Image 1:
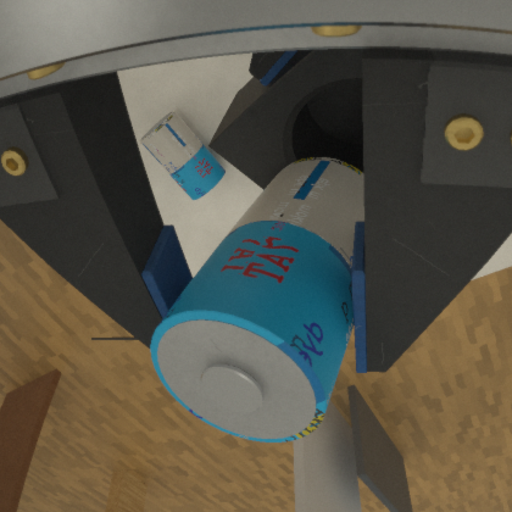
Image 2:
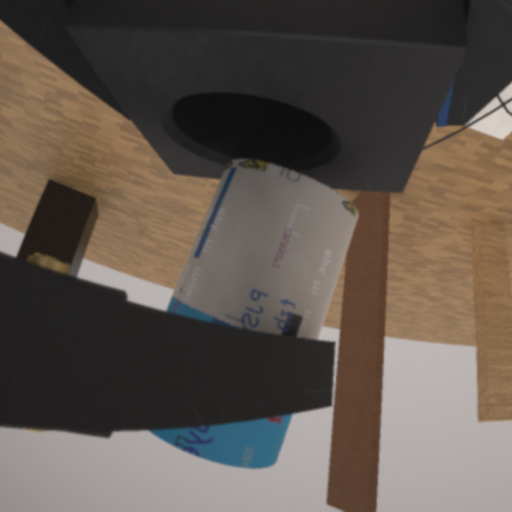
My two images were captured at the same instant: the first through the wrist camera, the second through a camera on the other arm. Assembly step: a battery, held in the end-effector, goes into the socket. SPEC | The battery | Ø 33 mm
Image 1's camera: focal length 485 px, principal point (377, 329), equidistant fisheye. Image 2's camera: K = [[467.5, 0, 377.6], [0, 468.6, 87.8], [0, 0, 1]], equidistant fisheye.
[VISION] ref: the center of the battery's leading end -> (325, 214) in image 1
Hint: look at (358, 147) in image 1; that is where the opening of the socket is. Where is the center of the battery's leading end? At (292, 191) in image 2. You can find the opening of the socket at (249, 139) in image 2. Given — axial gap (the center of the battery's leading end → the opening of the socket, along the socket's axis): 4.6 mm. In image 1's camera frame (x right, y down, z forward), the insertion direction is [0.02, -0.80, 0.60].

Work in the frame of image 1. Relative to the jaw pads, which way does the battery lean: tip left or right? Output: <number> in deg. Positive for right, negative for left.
9

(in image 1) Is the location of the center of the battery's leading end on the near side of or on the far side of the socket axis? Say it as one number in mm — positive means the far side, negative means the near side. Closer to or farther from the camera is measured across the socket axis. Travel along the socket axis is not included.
19.0

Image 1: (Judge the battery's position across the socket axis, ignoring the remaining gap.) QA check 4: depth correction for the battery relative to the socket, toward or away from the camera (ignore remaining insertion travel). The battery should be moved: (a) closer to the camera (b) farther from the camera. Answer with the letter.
a

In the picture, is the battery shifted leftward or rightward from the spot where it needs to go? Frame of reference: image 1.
It's shifted leftward.

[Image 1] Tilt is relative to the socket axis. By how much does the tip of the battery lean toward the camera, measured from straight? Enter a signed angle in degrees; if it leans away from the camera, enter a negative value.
-10°

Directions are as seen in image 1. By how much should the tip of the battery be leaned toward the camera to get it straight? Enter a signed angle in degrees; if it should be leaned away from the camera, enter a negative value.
10°
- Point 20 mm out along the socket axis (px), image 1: (354, 196)
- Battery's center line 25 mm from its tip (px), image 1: (295, 267)
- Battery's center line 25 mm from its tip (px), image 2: (254, 291)
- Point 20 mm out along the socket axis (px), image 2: (236, 234)
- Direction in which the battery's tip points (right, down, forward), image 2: [0.28, -0.81, 0.51]
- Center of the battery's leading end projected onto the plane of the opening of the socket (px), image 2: (294, 173)
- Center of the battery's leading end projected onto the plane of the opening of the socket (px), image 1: (326, 203)
